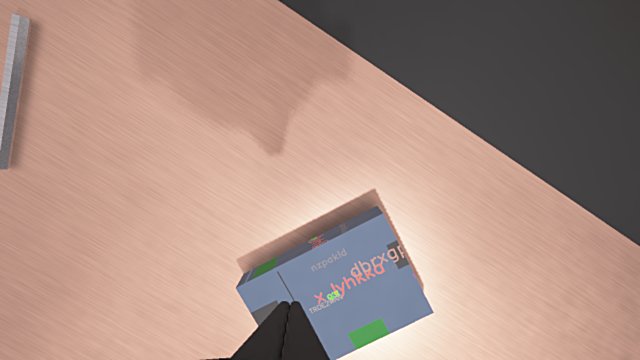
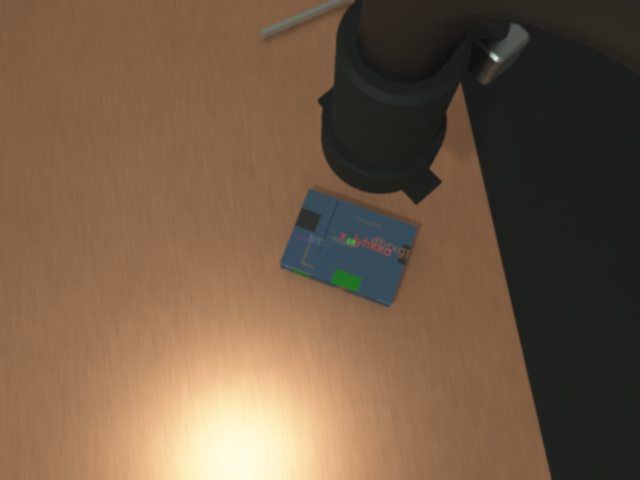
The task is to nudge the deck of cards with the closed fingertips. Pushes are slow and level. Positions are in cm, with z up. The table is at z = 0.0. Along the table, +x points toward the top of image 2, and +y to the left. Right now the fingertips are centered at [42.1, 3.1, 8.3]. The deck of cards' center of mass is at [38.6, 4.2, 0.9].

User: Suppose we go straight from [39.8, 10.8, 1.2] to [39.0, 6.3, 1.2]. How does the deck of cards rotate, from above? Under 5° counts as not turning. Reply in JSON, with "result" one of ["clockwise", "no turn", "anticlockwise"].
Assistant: {"result": "no turn"}
